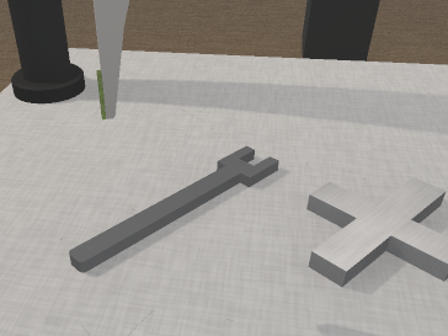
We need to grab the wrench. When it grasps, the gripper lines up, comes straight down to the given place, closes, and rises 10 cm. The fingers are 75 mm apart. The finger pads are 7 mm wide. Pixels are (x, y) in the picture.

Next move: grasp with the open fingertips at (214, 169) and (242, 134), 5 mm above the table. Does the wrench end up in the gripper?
No
